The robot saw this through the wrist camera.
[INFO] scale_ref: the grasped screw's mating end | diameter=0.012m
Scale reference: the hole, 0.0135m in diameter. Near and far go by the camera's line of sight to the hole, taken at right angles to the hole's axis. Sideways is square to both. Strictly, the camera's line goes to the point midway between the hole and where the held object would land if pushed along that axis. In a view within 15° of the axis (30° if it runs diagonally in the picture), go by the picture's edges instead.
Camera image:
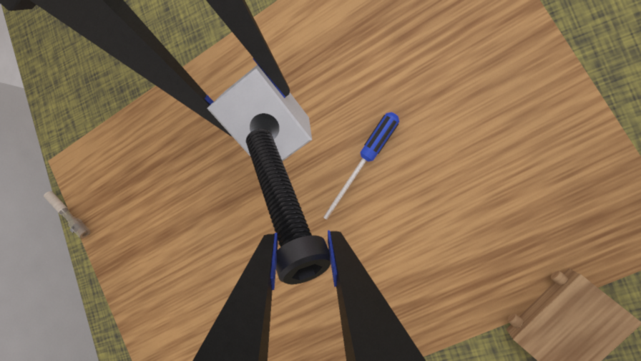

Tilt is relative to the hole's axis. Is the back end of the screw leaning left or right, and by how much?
Right, 25.2°
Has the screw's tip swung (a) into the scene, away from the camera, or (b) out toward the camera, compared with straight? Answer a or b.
b
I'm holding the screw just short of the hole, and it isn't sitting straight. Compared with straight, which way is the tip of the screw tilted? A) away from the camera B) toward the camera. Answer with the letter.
B
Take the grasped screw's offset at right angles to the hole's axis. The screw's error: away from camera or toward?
Away from the camera.
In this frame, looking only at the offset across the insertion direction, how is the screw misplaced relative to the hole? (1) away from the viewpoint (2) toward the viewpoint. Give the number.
1
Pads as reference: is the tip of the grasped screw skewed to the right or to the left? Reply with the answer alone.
Left
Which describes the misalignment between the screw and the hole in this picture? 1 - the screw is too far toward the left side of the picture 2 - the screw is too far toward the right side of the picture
1
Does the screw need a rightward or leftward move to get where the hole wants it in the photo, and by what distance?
Rightward, 1.0 mm
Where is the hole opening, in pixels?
[264, 127]
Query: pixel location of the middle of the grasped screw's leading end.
[258, 138]
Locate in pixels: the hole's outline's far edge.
[260, 141]
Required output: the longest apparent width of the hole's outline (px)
30 px
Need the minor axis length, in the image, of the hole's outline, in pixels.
28 px
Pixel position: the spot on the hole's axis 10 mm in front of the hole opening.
[262, 134]
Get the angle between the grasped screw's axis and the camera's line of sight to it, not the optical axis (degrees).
45.2°
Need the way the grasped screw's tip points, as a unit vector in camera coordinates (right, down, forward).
[-0.35, -0.75, 0.56]
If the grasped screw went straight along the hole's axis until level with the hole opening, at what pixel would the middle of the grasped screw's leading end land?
[260, 132]
